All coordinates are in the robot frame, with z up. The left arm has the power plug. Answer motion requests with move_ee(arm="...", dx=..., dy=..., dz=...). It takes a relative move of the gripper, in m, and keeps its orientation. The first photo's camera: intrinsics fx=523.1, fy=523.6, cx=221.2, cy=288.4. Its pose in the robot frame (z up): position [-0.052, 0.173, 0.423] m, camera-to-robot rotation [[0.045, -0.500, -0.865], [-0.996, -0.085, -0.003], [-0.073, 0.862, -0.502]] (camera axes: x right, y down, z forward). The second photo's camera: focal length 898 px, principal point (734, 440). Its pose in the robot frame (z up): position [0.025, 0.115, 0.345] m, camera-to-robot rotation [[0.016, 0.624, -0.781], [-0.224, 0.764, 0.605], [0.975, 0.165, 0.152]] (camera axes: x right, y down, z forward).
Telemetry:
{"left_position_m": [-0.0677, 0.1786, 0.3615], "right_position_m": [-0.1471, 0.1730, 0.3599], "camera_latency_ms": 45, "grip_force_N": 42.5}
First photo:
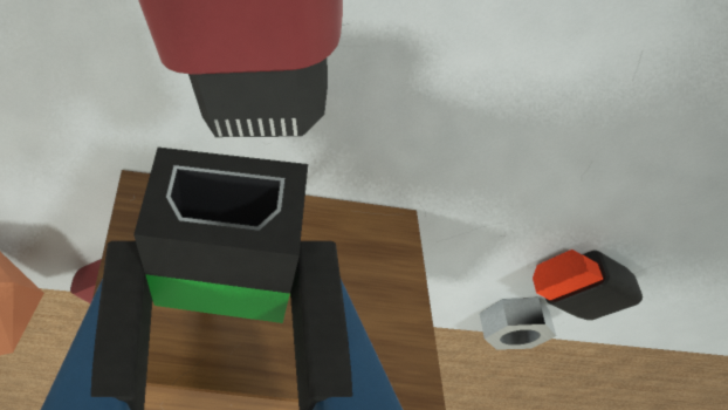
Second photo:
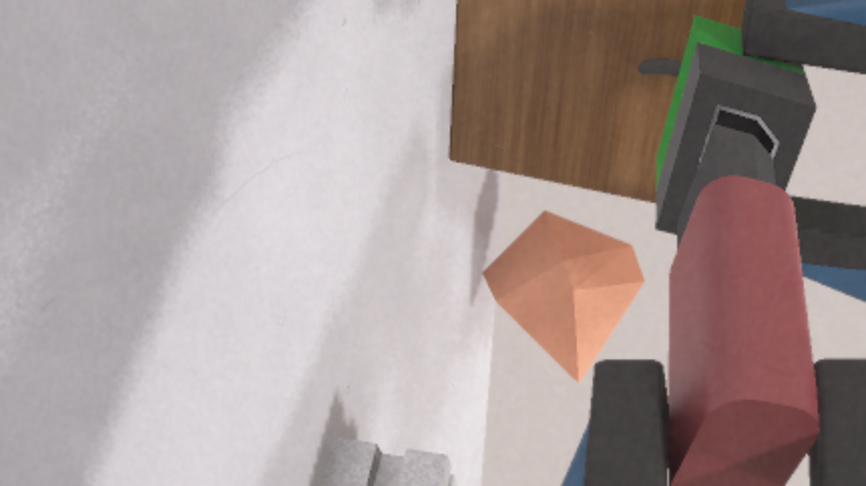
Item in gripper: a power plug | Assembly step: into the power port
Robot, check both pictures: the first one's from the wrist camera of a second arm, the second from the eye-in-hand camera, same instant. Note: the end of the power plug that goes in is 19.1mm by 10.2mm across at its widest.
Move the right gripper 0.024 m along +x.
move_ee(arm="right", dx=0.0240, dy=0.0000, dz=0.0000)

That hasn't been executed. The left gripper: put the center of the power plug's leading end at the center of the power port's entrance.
move_ee(arm="left", dx=-0.0181, dy=0.0049, dz=0.0024)
